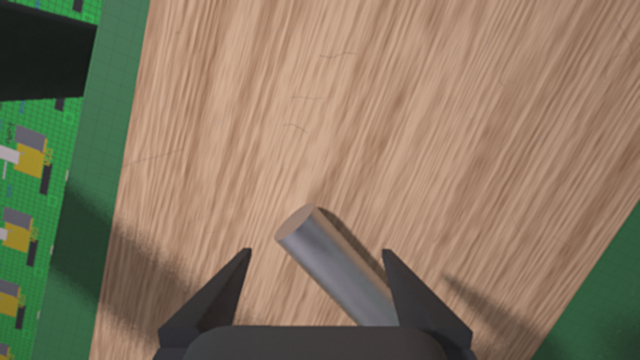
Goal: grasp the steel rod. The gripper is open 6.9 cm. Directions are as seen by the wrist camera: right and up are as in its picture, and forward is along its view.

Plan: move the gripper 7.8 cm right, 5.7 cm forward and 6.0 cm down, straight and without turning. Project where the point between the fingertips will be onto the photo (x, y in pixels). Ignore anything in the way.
(426, 317)

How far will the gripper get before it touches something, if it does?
About 7.2 cm

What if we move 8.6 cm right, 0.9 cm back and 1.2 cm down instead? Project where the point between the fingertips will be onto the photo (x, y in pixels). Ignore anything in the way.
(486, 279)
